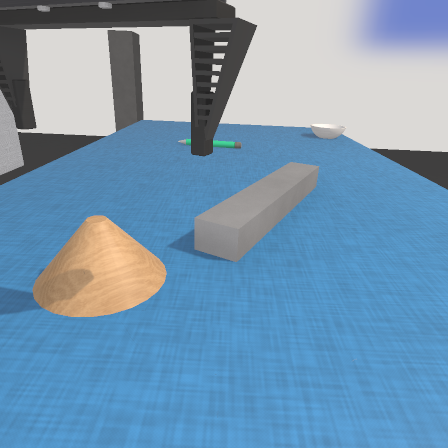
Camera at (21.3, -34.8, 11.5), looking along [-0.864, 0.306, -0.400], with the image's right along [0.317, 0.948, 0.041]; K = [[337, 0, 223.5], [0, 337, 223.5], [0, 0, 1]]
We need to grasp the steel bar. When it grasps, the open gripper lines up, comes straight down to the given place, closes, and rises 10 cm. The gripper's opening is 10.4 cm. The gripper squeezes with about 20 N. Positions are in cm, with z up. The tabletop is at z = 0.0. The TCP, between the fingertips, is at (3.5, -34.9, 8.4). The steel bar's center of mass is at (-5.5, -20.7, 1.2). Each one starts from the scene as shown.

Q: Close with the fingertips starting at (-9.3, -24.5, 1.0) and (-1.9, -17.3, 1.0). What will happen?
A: It's held firmly, and lifts cleanly.

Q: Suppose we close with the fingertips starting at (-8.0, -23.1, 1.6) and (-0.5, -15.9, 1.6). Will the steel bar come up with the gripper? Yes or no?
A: Yes

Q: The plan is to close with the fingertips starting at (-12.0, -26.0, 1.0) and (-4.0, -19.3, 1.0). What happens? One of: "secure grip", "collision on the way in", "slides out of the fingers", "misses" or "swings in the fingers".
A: secure grip
